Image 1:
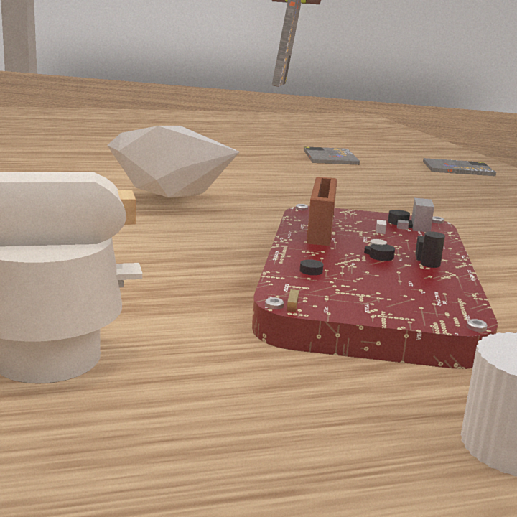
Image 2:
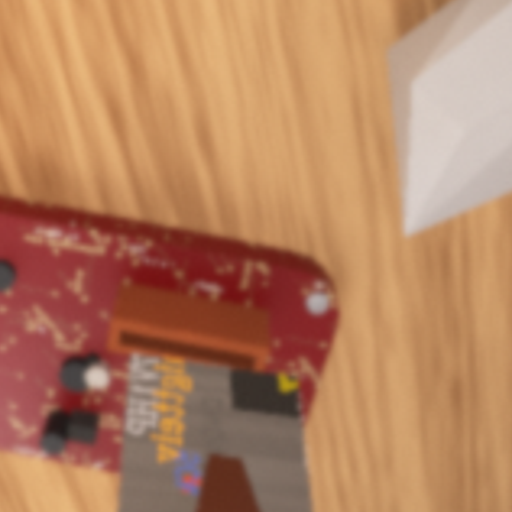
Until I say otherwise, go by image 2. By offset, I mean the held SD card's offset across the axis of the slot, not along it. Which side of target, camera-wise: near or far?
Near.
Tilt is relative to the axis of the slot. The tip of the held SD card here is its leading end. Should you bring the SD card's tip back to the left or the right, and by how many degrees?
The right, 3°
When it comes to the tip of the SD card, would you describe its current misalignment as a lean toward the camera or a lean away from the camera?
Toward
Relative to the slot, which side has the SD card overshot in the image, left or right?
Right
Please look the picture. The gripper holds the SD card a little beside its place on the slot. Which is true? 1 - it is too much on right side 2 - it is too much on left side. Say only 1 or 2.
1
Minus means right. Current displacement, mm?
-4 mm
